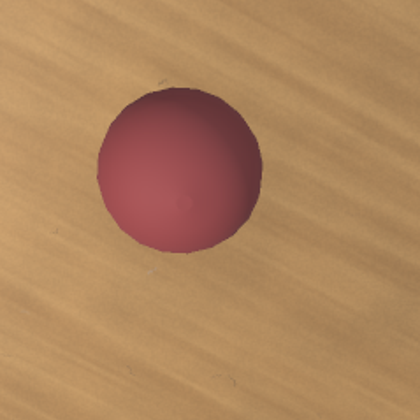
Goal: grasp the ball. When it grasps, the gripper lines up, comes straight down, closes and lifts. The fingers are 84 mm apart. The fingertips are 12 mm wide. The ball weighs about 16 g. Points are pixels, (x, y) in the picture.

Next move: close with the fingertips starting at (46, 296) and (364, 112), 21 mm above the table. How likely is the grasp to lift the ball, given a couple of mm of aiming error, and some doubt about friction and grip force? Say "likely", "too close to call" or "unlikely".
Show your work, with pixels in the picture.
Way in: clear.
The fingers overlap it by 16 mm from their tips.
Width at the pads: 35 mm
Once gripped, the pads press on it about 20° from head-on.
Weight: about 16 g
Center of mass: (179, 169), 10 mm horizontally from the middle of where it's gripped
The pads can hold that.
Answer: likely
